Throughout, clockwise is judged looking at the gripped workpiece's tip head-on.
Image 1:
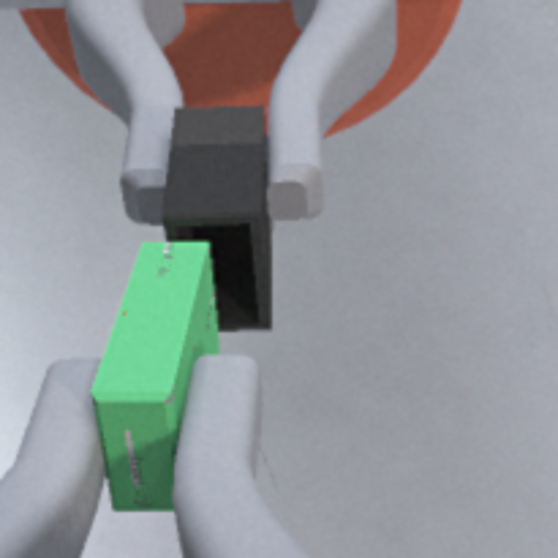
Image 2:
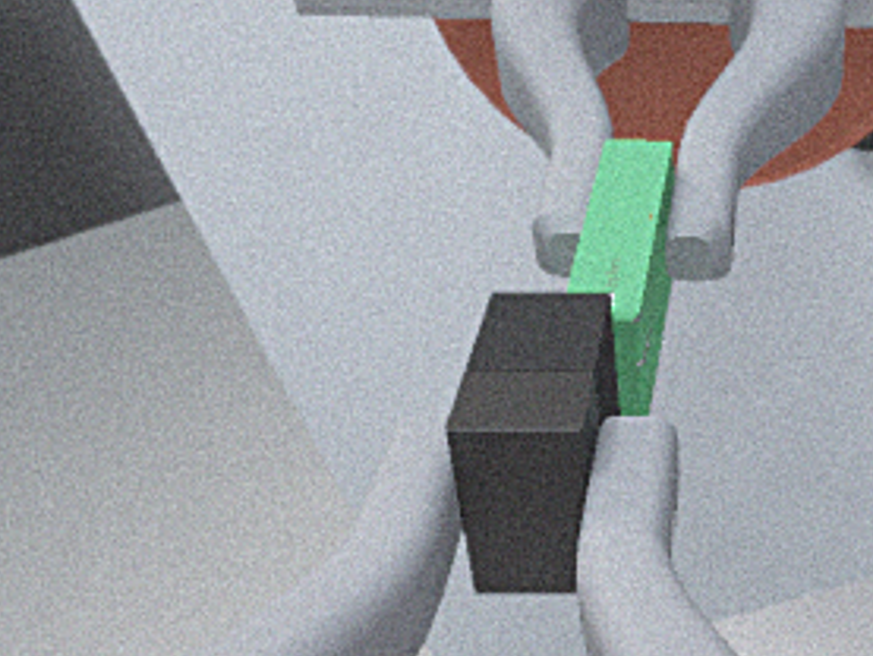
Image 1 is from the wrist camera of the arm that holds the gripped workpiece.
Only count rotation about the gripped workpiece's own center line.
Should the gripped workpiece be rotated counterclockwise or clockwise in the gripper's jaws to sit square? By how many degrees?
clockwise, 0.2°
